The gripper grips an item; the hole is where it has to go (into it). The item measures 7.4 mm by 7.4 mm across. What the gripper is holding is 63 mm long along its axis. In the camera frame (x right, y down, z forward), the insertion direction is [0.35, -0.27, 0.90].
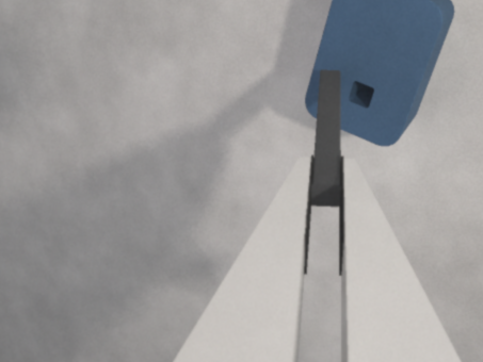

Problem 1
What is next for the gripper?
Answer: Swing the item's tail end 20° to the left and 14° toward the top of the picture, pivoting on its tip. Twist it 12° clockwise, as seen from its tail end. Move the item 10.5 mm to the right and 6.0 mm toward the bottom of the picture. Then push it straight in.
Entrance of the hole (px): (361, 94)
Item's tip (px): (330, 79)
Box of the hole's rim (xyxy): [347, 80, 375, 109]
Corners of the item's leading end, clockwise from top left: (320, 69), (340, 70), (339, 88), (319, 87)
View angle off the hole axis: 23°
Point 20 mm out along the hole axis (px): (342, 109)
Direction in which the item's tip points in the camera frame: [0.00, -0.52, 0.85]
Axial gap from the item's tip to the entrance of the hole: 4.7 mm
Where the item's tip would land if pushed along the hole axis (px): (334, 76)
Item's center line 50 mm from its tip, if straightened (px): (263, 119)
